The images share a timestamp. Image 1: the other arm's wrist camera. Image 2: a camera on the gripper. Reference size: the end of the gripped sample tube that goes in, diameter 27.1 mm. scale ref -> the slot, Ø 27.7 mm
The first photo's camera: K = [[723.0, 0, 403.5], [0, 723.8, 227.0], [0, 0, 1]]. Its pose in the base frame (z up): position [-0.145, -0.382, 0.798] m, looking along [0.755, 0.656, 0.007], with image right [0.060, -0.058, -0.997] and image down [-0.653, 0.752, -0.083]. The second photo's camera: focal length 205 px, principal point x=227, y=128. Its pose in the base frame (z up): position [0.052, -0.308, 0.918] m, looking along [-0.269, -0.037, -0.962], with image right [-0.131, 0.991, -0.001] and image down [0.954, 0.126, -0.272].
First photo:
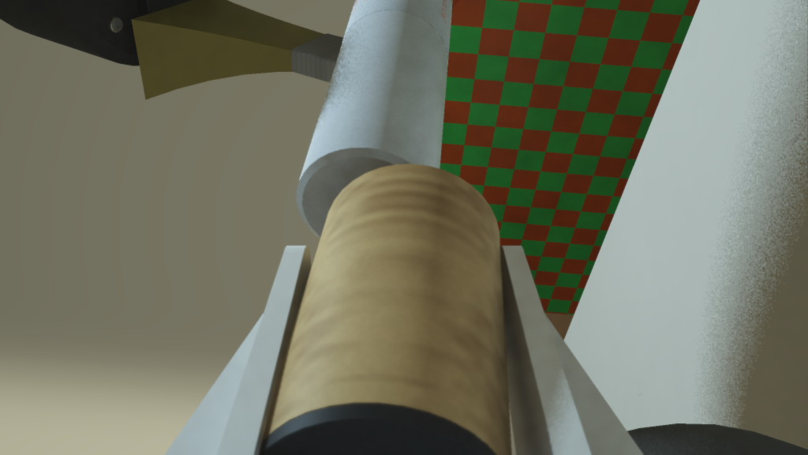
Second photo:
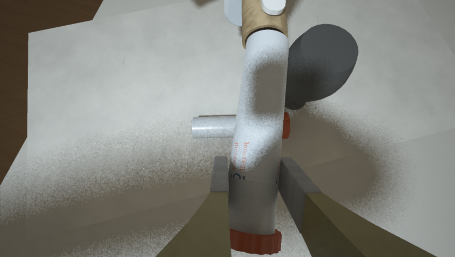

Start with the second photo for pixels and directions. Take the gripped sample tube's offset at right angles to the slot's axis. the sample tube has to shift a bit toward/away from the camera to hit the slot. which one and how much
away, 9 mm

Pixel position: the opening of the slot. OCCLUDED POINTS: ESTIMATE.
x=264, y=41

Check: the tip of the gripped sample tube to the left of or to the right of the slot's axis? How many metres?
0.002 m right

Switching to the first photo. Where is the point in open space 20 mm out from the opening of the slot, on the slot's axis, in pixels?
x=418, y=184

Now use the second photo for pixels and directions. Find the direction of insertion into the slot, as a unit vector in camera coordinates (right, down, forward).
[0.01, -0.97, 0.25]

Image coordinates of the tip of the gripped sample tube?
x=267, y=43

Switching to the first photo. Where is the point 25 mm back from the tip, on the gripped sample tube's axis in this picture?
x=379, y=135

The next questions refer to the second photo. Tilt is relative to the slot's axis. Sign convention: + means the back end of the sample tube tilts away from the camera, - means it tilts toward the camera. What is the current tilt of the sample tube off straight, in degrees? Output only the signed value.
-1.7

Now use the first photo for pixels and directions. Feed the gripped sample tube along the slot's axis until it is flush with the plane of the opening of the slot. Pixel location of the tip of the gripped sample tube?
x=359, y=235

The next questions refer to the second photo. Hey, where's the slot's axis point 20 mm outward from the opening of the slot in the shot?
x=265, y=67

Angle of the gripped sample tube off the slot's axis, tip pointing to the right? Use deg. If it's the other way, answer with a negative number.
7.3

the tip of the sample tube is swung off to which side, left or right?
right

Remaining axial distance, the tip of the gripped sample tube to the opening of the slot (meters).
0.009 m

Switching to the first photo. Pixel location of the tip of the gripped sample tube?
x=365, y=208

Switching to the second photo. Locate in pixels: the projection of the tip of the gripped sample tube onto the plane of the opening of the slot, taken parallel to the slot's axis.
x=267, y=31

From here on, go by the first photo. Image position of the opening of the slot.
x=411, y=240

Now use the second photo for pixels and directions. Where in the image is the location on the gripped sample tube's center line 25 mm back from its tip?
x=263, y=78
